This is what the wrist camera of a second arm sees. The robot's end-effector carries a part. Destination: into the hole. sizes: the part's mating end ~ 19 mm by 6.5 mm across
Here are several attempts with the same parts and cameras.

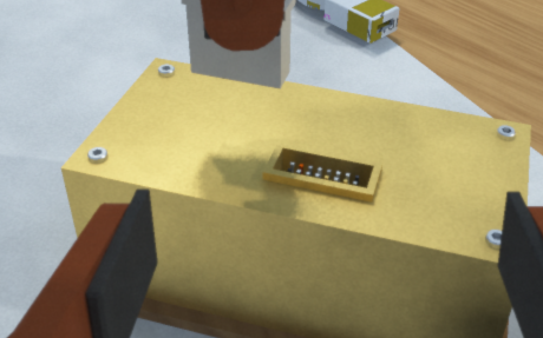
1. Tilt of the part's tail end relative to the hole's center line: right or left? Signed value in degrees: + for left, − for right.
0
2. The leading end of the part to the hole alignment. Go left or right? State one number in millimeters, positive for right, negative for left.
17.2
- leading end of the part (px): (240, 73)
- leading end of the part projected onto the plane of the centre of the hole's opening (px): (242, 133)
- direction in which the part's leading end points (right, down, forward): [-0.03, 0.79, 0.61]
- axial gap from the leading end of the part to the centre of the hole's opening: 15.6 mm

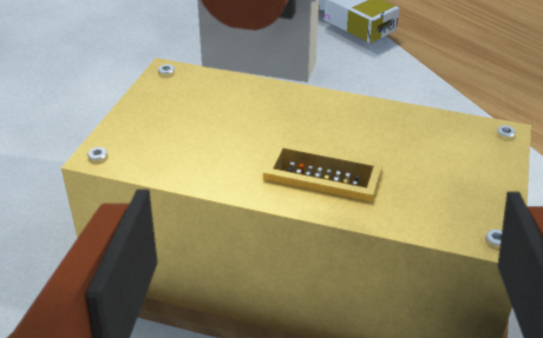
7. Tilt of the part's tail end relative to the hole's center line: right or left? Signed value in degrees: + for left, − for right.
0
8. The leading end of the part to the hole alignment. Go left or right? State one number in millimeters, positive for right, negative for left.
12.7
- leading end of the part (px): (259, 65)
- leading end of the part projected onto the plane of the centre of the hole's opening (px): (260, 183)
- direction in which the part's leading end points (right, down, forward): [-0.04, 0.79, 0.61]
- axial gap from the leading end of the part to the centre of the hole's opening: 27.7 mm

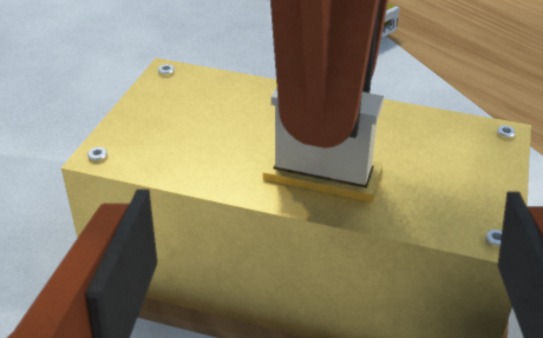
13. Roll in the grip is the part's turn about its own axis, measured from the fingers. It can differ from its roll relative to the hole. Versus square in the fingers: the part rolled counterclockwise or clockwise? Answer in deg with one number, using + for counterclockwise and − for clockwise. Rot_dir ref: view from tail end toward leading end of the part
0
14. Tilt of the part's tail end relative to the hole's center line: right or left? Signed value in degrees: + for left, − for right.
0
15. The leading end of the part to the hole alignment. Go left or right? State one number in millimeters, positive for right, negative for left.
0.0
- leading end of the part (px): (323, 166)
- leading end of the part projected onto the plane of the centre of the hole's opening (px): (323, 167)
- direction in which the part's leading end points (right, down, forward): [-0.04, 0.79, 0.61]
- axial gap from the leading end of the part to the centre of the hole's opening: 0.2 mm

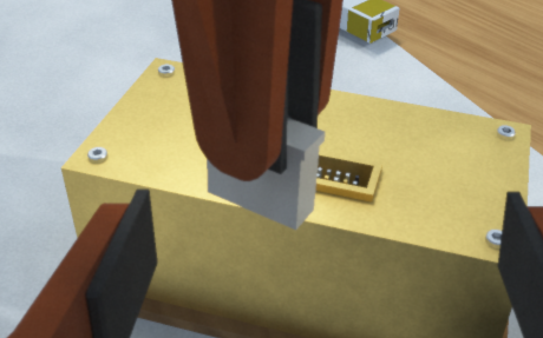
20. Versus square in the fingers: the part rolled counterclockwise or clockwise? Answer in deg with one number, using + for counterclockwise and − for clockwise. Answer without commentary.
0
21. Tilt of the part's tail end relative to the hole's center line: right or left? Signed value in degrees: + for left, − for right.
-2
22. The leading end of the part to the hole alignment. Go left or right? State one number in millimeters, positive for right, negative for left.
12.1
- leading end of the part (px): (260, 202)
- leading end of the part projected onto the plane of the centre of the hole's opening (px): (260, 221)
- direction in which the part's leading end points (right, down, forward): [-0.06, 0.83, 0.55]
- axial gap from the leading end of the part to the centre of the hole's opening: 4.9 mm

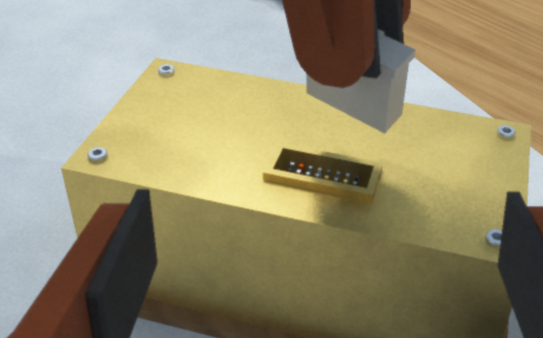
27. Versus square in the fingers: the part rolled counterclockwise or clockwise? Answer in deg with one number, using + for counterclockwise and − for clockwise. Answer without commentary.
-9
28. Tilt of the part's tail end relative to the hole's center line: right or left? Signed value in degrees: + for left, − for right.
1
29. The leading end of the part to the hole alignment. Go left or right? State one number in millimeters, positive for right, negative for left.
-5.2
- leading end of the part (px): (353, 104)
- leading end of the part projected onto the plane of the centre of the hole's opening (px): (349, 149)
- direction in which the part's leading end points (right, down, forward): [0.00, 0.67, 0.74]
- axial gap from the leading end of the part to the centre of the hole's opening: 11.7 mm

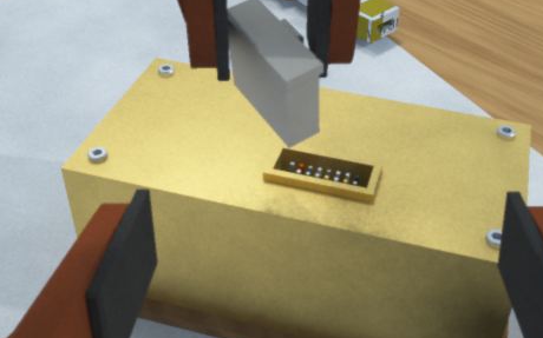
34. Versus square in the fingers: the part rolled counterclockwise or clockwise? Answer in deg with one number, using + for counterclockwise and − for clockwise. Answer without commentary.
28
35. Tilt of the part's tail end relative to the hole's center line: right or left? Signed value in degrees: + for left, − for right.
2
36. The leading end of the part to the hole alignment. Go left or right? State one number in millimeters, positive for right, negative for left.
9.7
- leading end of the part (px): (275, 108)
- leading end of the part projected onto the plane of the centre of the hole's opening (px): (275, 185)
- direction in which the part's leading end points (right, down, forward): [0.01, 0.65, 0.76]
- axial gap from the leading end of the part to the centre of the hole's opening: 18.8 mm

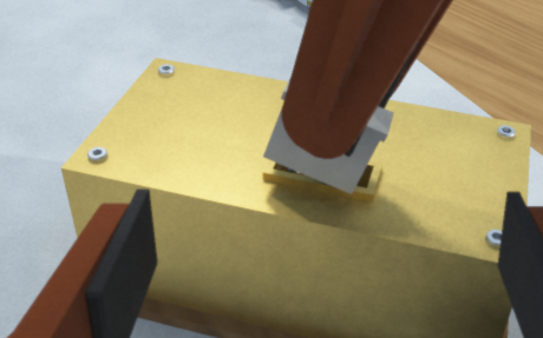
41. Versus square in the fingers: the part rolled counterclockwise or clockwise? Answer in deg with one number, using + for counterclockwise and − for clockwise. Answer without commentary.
13
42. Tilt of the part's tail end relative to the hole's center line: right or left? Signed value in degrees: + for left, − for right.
-16
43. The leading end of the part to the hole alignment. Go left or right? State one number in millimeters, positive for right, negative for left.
2.6
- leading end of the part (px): (310, 166)
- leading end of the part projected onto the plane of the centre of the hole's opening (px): (310, 176)
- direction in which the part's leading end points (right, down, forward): [-0.30, 0.70, 0.65]
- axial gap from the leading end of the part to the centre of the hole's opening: 2.8 mm
